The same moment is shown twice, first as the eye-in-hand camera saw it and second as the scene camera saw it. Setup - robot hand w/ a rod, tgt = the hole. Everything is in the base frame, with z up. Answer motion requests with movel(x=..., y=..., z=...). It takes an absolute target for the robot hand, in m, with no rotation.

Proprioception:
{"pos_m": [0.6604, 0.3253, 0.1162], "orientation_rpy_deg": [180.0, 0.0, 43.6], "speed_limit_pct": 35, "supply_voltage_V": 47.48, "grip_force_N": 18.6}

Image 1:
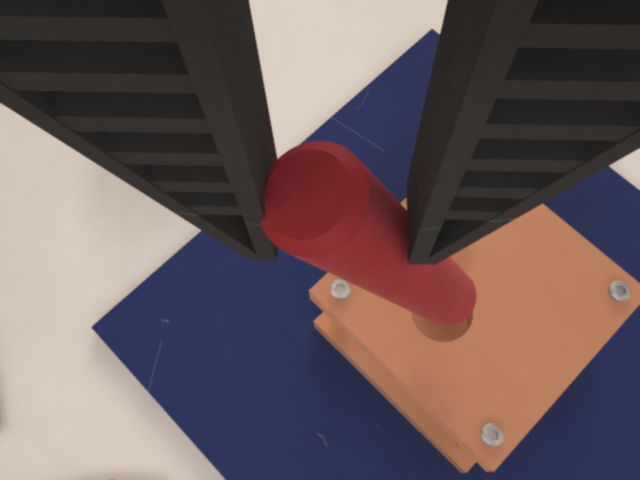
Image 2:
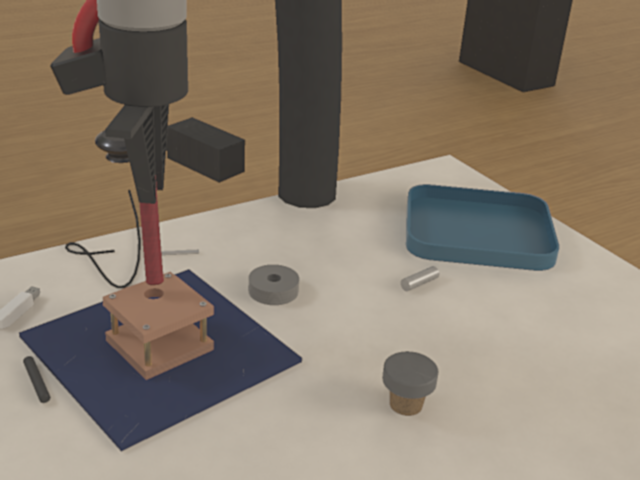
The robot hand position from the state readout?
[0.6604, 0.3253, 0.1162]
